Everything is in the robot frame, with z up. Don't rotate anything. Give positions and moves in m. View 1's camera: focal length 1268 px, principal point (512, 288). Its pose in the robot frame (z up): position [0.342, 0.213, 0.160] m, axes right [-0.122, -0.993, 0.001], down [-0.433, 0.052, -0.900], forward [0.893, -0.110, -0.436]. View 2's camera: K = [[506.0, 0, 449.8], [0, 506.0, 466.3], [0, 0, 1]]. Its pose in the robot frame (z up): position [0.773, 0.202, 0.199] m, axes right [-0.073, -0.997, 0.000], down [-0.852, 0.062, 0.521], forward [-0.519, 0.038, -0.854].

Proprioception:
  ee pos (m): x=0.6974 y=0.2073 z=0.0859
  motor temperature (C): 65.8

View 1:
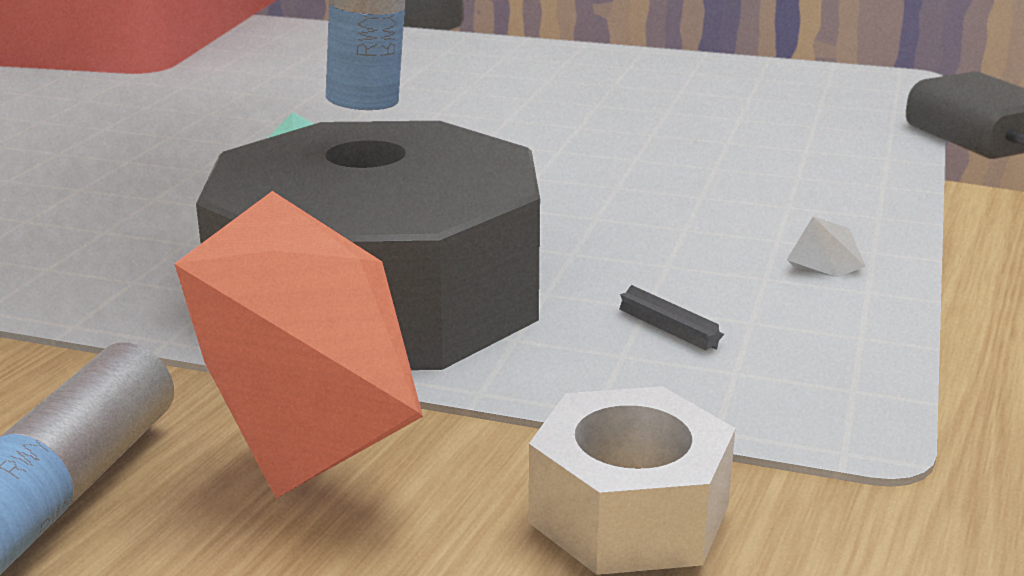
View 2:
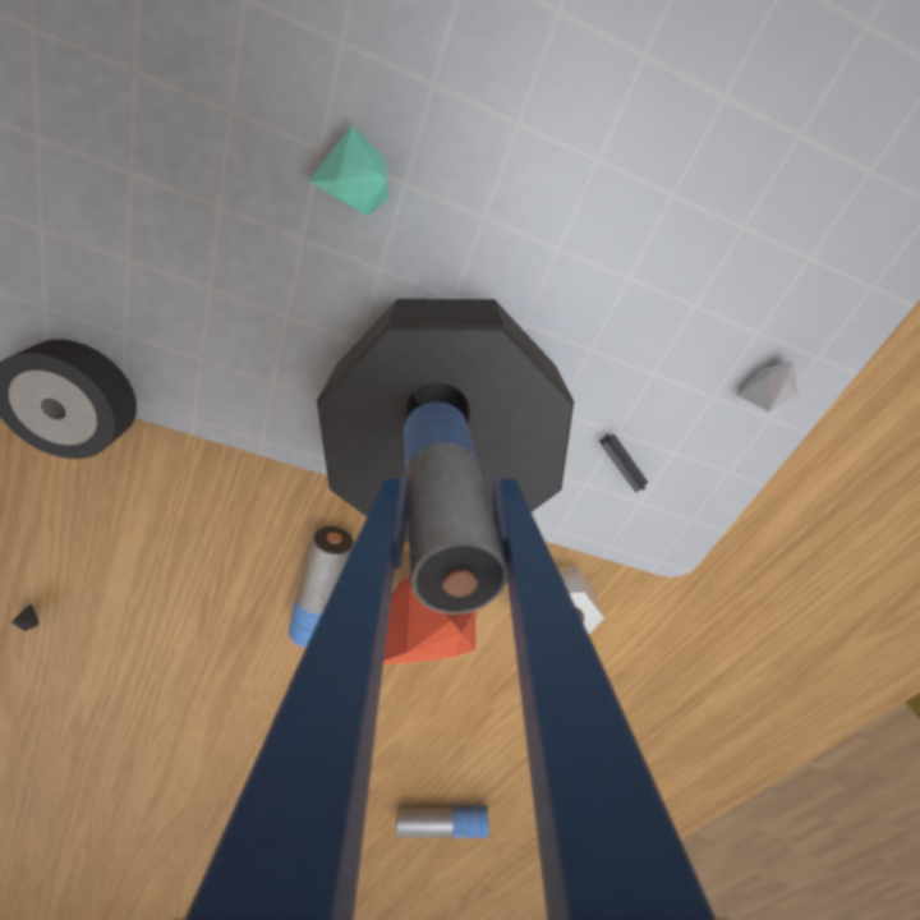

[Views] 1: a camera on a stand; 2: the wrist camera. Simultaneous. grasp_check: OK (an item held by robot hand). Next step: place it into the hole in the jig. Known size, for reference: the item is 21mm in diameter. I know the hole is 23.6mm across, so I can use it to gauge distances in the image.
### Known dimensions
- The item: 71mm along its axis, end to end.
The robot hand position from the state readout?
x=0.6974 y=0.2073 z=0.0859

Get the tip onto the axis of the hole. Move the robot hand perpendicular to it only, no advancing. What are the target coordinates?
x=0.6962 y=0.2071 z=0.0859
